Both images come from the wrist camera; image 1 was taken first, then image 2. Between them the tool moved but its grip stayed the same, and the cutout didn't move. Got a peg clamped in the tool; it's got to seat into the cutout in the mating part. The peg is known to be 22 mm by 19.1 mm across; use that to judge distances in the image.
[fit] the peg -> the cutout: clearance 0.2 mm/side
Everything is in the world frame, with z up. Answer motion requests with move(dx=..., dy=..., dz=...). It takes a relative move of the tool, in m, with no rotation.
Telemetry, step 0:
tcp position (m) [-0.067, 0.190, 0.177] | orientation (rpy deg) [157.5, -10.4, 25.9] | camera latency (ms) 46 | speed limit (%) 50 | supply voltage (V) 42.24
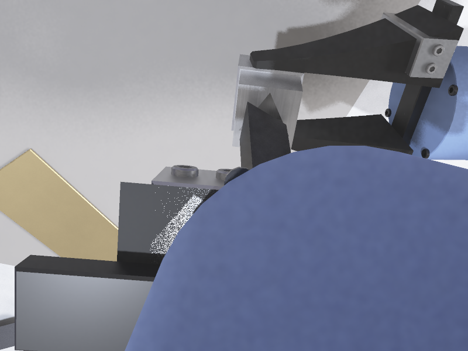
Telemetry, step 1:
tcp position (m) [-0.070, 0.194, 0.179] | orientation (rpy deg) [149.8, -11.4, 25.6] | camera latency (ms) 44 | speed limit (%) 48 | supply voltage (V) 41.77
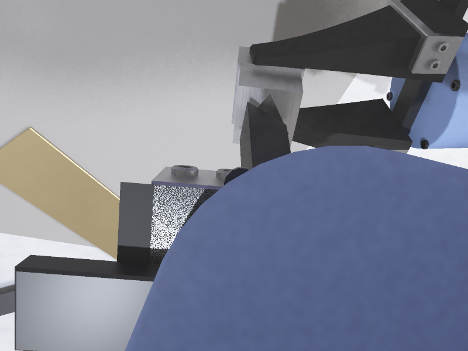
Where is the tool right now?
[-0.070, 0.194, 0.179]
